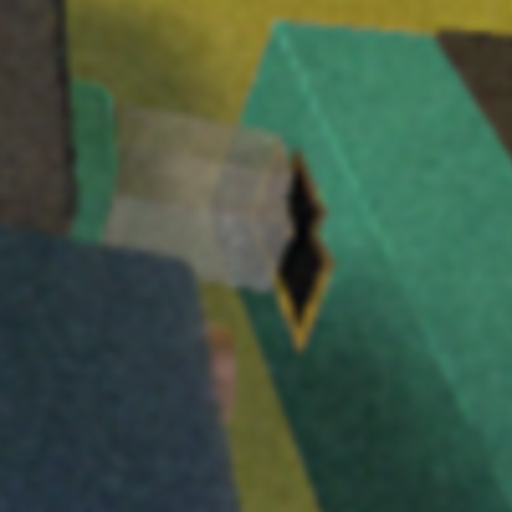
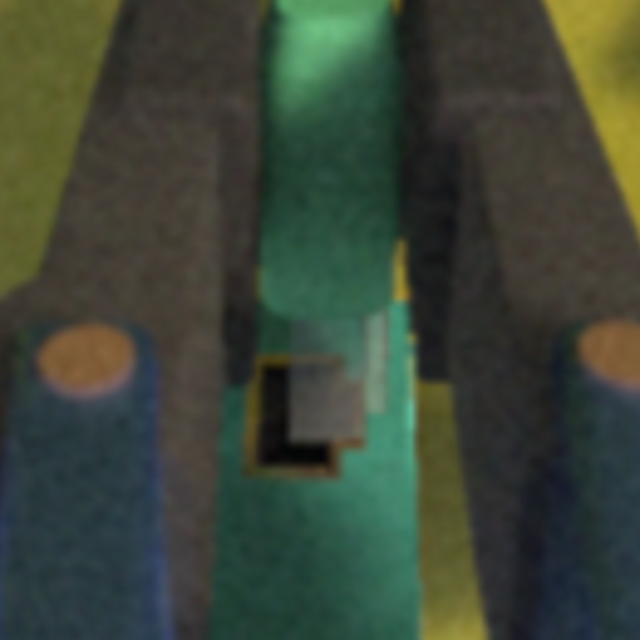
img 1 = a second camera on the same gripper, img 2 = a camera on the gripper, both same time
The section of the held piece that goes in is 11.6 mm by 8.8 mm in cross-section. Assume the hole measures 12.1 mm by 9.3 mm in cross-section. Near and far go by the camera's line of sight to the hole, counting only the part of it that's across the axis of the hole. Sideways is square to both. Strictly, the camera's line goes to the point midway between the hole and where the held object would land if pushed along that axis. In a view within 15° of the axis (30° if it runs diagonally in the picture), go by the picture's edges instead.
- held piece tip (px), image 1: (270, 208)
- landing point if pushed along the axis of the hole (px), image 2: (325, 412)

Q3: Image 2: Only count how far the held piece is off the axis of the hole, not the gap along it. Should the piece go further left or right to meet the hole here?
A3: left

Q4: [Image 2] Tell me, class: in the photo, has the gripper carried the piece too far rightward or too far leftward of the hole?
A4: It has carried it too far rightward.
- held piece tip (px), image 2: (325, 396)
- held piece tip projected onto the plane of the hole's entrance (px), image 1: (297, 210)
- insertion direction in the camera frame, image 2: [-0.02, 0.75, 0.67]
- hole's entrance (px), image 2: (294, 414)
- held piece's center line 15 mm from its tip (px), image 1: (97, 177)
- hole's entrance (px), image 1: (288, 240)
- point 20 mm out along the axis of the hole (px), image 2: (294, 276)

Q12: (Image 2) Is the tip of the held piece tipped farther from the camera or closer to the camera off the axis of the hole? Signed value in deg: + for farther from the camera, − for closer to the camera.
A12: -10

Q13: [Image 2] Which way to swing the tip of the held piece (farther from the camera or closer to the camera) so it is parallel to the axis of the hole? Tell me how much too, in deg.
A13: farther, 10 degrees
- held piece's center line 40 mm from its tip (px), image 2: (331, 29)
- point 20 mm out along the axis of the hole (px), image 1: (64, 229)

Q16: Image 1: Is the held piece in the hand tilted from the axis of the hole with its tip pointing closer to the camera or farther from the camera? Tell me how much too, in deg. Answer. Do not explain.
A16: closer, 7 degrees
